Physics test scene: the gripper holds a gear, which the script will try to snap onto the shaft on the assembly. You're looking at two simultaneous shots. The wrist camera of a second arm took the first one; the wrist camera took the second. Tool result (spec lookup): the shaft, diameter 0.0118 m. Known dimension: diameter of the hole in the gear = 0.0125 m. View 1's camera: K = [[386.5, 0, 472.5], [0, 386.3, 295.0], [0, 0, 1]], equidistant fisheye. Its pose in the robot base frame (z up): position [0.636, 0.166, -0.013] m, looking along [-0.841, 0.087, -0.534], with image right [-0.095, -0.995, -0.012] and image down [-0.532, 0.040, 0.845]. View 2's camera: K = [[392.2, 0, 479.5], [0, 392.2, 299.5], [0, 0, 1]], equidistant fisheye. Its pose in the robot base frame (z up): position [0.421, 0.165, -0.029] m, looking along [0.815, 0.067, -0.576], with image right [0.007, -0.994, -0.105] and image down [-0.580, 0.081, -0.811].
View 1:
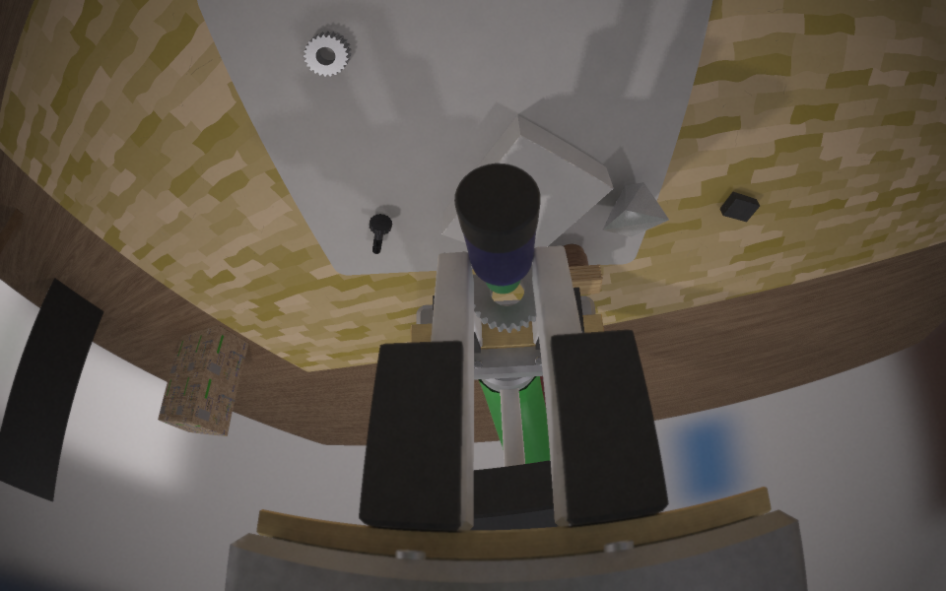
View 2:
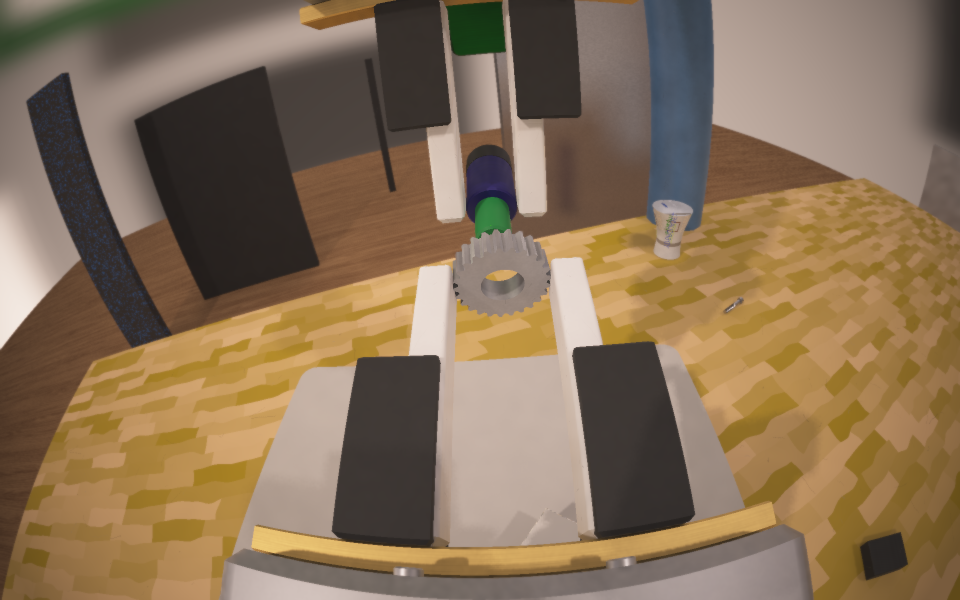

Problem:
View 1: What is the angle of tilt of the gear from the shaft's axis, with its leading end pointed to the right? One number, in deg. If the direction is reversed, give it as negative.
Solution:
-3
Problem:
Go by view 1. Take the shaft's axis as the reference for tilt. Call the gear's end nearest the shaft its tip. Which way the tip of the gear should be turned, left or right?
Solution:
It should be turned to the right.
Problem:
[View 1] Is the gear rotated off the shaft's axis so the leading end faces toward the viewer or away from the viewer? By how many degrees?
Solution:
1° away
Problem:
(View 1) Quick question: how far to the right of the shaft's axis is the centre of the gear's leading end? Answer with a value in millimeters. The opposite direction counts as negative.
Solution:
1.2
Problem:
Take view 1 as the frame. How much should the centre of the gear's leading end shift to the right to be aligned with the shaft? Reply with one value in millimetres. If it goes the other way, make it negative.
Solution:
-1.2
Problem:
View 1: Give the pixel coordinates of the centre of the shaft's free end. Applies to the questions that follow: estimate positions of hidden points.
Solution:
[502, 277]
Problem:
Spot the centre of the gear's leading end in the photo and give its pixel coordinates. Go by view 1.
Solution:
[507, 289]
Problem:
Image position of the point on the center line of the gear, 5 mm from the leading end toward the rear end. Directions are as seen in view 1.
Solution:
[507, 293]
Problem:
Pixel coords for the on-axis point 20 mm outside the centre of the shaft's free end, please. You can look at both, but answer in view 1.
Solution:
[504, 296]
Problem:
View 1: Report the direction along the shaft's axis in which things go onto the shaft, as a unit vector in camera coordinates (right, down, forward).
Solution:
[-0.09, -0.31, -0.95]
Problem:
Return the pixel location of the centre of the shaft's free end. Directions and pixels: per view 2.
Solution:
[494, 241]
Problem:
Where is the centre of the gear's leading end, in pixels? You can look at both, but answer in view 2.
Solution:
[499, 266]
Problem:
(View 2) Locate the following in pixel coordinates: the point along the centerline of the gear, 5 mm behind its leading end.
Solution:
[501, 278]
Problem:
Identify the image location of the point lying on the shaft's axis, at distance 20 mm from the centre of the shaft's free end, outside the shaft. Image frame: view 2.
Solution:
[497, 288]
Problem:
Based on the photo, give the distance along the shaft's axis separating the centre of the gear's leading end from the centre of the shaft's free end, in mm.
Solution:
11.5
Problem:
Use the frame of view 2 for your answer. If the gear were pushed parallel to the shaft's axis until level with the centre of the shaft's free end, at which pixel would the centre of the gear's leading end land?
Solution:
[497, 240]
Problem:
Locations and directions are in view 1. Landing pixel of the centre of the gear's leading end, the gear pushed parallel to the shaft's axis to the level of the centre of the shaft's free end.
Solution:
[506, 278]
